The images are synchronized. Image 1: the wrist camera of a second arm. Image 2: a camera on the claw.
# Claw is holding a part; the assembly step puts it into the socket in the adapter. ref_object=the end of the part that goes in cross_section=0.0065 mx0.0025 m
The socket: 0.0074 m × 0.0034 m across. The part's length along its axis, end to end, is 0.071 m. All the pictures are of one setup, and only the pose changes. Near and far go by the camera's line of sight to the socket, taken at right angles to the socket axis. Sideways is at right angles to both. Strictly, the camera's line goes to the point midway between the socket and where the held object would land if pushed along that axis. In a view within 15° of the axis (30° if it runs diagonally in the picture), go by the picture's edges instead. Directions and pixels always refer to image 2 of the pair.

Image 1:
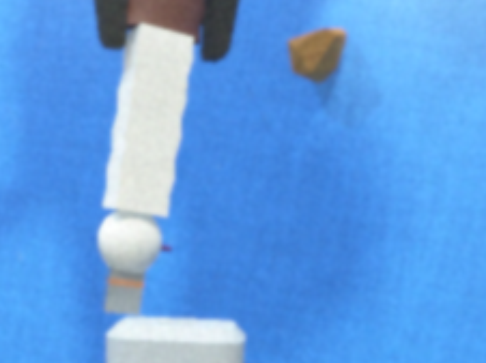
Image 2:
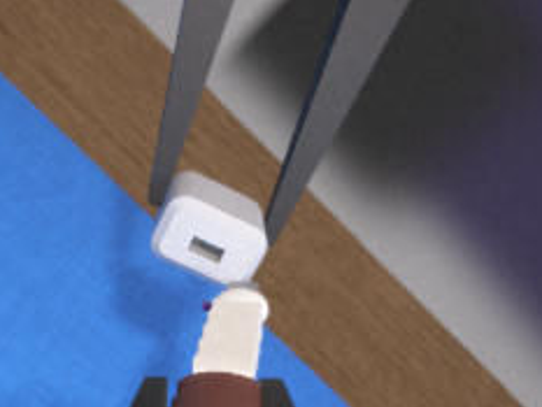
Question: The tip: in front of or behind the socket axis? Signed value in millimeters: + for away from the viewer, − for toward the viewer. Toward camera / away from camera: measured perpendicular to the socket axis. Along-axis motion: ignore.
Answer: 8.3

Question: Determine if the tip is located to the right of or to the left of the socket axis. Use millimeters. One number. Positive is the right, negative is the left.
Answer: 8.2
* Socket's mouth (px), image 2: (205, 250)
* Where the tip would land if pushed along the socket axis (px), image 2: (244, 285)
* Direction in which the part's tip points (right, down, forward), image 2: [0.13, -0.37, 0.92]

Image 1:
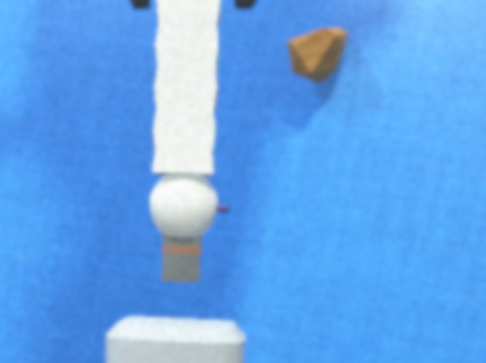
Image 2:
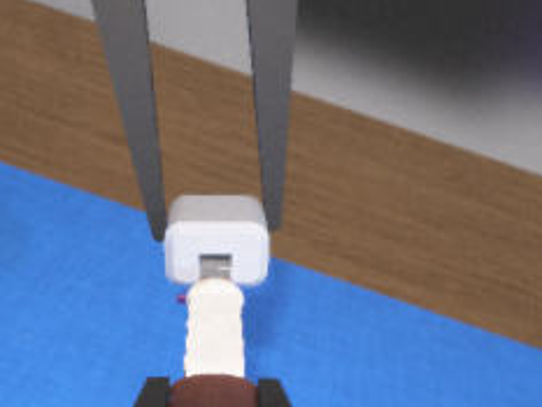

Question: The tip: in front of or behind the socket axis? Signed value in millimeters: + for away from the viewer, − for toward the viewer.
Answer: 0.0

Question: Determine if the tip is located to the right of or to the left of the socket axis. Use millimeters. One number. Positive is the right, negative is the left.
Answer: 0.0
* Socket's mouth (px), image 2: (215, 261)
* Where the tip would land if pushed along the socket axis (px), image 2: (215, 261)
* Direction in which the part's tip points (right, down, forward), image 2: [0.02, -0.43, 0.90]

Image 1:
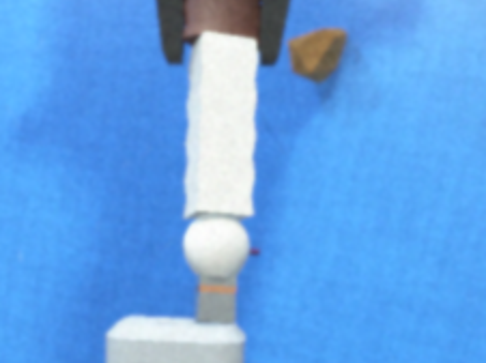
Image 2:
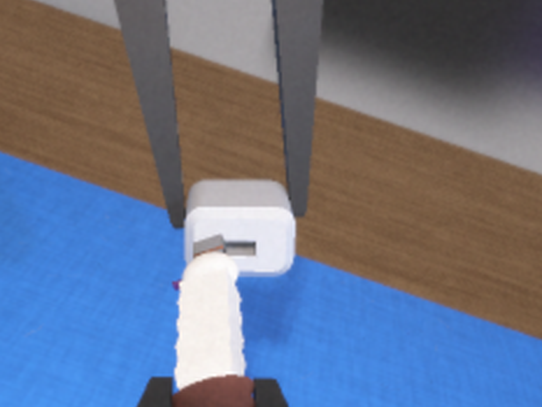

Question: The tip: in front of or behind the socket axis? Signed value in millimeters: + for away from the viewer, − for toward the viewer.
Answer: -1.8

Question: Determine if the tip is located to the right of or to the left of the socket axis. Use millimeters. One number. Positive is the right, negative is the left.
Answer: -6.1
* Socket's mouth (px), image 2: (238, 249)
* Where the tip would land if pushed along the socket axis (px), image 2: (209, 241)
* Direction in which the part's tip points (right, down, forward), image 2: [0.00, -0.58, 0.82]

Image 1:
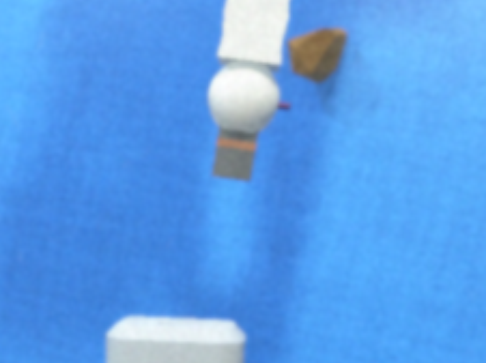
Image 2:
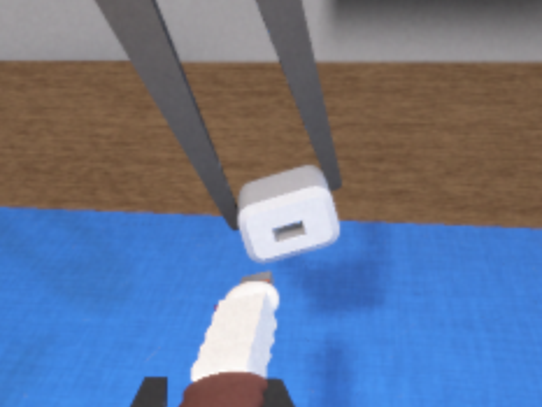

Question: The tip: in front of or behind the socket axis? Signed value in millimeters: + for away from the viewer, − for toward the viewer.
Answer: 1.1

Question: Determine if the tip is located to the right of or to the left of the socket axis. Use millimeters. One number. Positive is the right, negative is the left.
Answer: -7.8
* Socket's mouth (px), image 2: (289, 232)
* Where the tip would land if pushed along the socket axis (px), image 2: (257, 239)
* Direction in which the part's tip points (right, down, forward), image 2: [0.18, -0.41, 0.90]

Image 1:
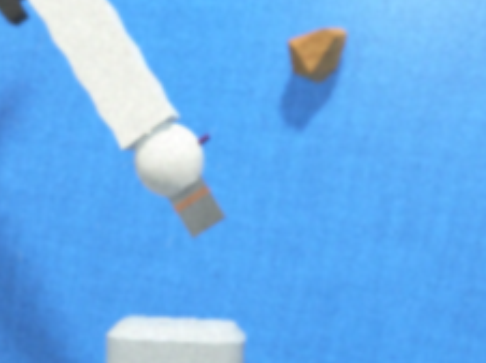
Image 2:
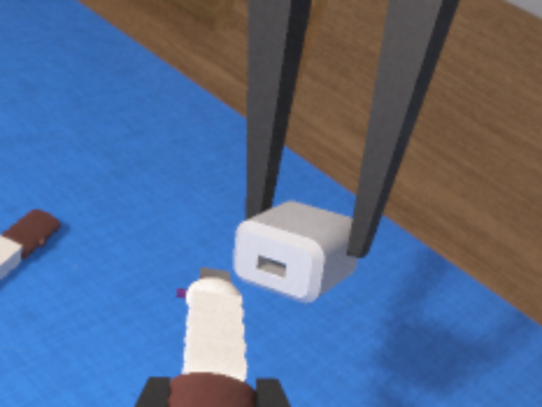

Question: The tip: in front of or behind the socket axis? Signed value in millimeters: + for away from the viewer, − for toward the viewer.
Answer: 2.2

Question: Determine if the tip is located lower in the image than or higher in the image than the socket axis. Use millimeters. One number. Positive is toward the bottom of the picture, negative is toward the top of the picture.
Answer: -4.7
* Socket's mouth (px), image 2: (270, 267)
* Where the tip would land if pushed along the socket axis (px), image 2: (254, 253)
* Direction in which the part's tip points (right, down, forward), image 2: [0.02, -0.43, 0.90]
